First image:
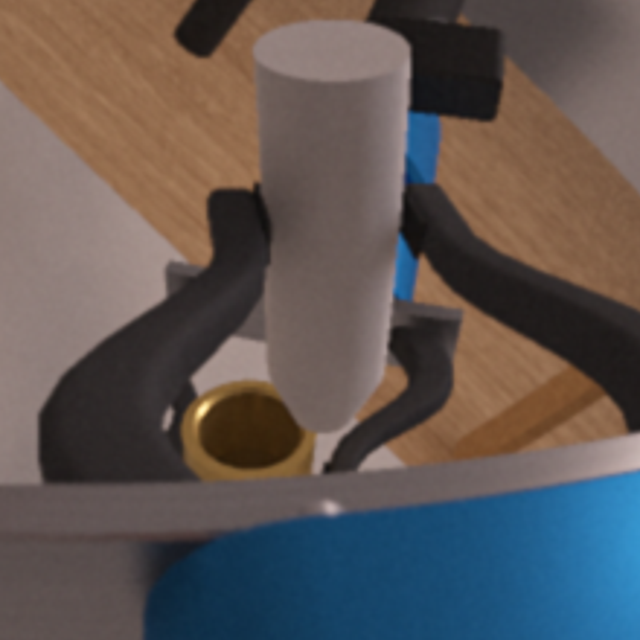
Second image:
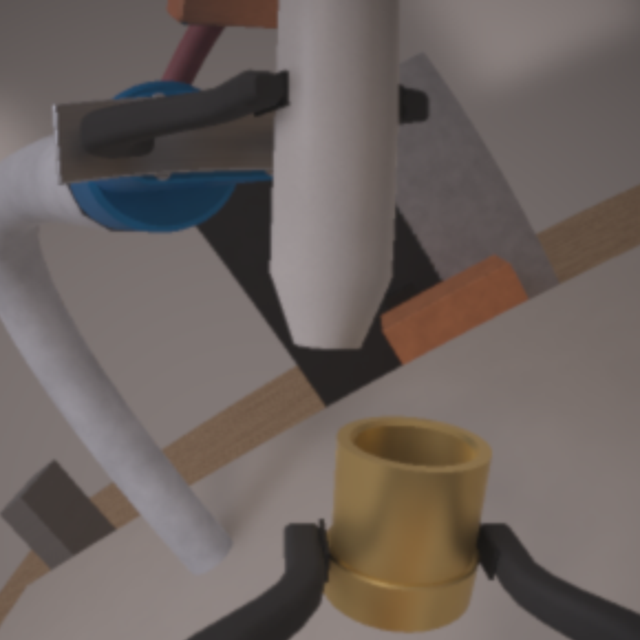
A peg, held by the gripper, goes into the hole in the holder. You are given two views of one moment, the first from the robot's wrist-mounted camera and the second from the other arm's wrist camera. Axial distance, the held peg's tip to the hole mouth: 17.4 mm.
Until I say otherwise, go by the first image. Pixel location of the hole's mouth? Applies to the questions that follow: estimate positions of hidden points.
(249, 426)

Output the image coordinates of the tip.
(323, 409)

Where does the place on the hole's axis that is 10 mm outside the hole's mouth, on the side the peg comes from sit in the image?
(250, 396)

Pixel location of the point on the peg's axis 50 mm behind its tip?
(331, 208)

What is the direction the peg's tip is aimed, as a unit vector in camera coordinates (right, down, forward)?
[0.10, 0.82, 0.57]

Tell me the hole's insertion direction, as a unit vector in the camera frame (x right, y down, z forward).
[0.05, 0.85, 0.53]

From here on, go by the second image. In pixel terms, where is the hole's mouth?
(415, 440)

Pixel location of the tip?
(327, 344)

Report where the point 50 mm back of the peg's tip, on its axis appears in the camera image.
(337, 94)

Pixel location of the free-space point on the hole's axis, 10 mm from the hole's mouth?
(419, 391)

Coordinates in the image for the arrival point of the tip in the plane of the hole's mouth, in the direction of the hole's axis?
(324, 428)

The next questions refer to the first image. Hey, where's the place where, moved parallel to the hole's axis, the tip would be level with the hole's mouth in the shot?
(317, 462)

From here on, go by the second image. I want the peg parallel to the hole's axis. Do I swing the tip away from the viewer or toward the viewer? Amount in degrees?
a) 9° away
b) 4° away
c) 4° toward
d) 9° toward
b

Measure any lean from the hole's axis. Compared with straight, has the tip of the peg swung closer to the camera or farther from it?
closer

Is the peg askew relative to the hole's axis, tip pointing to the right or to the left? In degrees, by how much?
Left, 1°

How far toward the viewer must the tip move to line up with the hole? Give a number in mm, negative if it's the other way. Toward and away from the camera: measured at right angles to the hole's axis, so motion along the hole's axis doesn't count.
+3.0

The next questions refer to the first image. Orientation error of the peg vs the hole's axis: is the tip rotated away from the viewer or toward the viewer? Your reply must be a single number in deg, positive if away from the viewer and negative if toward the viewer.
+3

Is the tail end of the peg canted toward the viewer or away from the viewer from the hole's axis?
Toward
